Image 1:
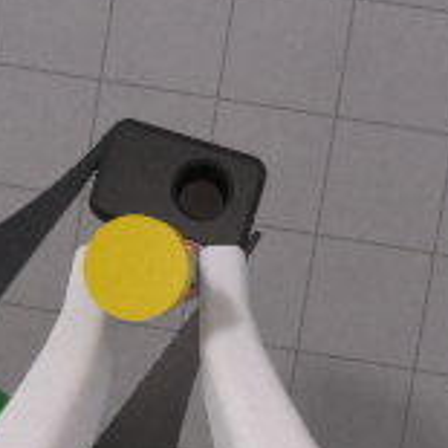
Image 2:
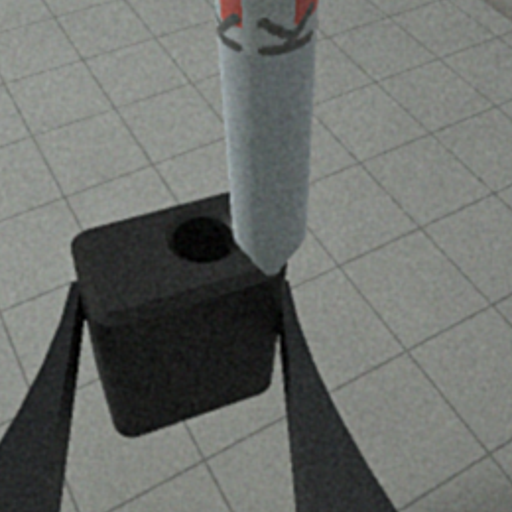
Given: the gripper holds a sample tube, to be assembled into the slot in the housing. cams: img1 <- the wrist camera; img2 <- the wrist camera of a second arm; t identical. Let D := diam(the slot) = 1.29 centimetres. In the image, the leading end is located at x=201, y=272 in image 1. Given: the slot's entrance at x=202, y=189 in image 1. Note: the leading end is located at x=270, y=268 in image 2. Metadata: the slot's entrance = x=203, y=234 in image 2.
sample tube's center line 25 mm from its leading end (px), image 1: x=190, y=271
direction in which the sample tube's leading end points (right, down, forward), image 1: [0.10, 0.04, 0.99]
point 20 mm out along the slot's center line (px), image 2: x=202, y=160
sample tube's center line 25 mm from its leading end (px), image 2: x=268, y=168
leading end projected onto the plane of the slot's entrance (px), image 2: x=267, y=298
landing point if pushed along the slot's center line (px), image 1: x=200, y=272
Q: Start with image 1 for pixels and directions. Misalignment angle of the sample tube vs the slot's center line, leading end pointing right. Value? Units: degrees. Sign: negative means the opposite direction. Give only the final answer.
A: 6
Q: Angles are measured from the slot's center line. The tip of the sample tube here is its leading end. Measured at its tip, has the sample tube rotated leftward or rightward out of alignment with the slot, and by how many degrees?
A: Rightward, 6°
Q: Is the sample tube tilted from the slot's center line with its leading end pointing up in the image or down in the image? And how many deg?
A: 0°
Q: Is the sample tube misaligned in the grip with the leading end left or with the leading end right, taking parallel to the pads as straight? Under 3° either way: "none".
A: right
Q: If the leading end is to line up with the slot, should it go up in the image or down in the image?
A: up
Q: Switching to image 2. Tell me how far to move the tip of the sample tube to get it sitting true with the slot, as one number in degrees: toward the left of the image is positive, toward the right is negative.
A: 4°
